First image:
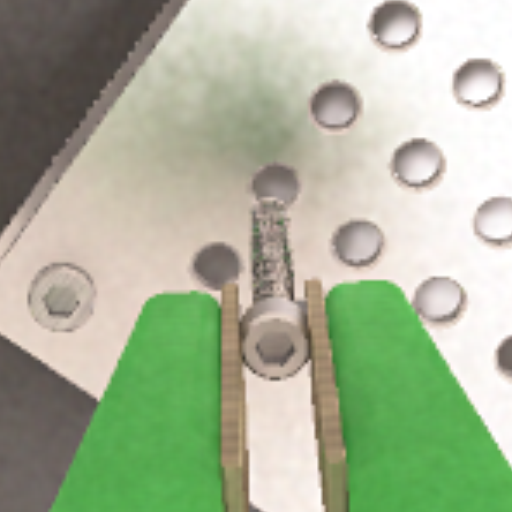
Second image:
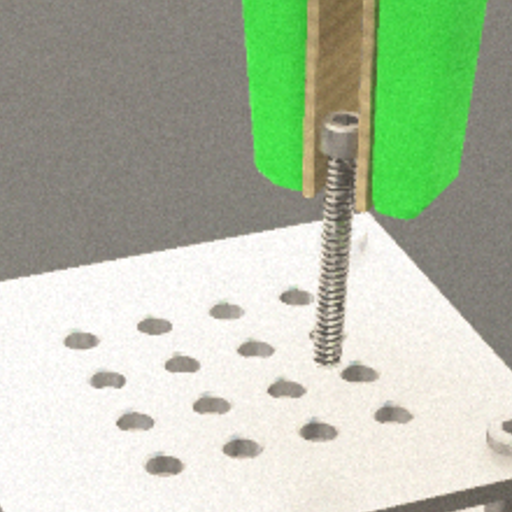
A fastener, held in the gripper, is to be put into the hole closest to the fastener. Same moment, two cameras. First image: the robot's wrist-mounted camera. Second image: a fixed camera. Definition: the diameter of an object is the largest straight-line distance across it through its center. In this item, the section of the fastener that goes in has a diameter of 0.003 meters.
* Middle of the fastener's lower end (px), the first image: (270, 215)
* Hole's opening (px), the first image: (275, 189)
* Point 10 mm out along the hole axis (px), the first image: (278, 222)
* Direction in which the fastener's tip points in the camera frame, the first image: [0.03, -0.25, 0.97]
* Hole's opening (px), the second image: (318, 429)
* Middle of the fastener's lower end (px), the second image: (326, 362)
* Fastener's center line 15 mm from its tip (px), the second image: (337, 221)
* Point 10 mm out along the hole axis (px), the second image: (321, 341)
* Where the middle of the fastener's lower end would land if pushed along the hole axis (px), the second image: (323, 431)
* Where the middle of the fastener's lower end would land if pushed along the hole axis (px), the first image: (268, 189)

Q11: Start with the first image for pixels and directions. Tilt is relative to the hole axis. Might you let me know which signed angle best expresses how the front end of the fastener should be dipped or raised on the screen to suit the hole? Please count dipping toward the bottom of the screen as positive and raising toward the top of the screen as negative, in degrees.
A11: +4°

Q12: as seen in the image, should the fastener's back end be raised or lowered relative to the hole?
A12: it should be raised.

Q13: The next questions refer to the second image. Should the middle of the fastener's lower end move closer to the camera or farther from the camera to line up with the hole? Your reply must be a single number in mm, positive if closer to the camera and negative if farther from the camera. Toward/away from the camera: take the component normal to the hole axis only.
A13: -0.3
